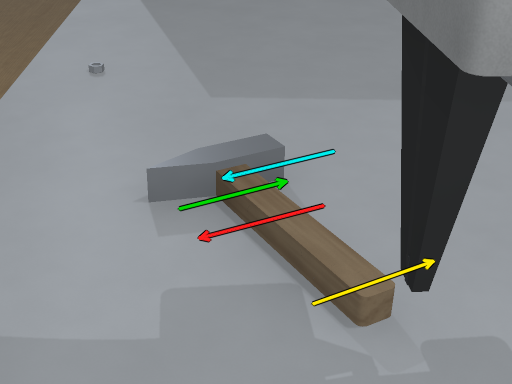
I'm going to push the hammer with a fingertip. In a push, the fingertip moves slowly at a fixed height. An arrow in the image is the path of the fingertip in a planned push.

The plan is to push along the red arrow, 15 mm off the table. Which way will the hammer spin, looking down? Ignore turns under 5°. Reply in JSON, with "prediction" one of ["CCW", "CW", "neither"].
{"prediction": "CW"}

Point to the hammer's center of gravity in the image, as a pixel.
(232, 172)
